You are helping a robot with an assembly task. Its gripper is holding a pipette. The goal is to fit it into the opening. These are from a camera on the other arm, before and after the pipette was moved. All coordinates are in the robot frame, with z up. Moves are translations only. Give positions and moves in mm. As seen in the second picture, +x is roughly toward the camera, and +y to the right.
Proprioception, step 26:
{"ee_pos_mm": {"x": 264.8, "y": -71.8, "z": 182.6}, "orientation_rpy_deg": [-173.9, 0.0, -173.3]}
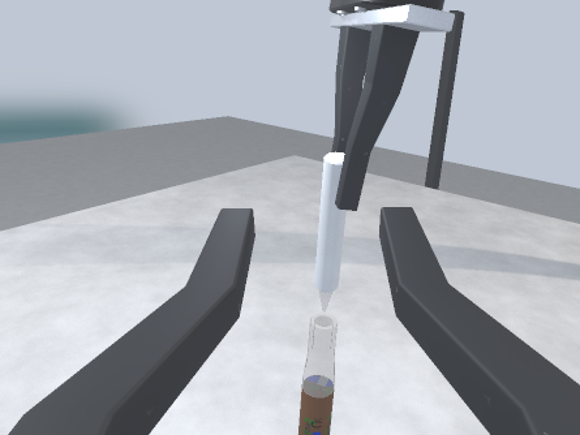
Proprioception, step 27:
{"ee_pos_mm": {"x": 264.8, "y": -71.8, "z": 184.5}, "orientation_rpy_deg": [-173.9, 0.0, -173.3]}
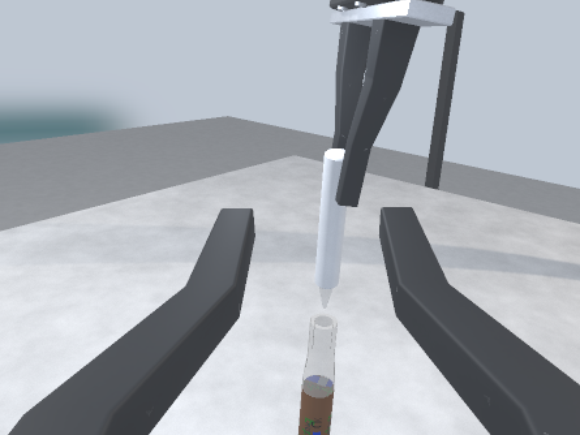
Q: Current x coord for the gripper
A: 264.8 mm
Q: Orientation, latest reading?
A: [-173.9, 0.0, -173.3]
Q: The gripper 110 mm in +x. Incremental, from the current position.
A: {"x": 110.0, "y": 0.0, "z": 0.0}
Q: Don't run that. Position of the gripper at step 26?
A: {"x": 264.8, "y": -71.8, "z": 182.6}
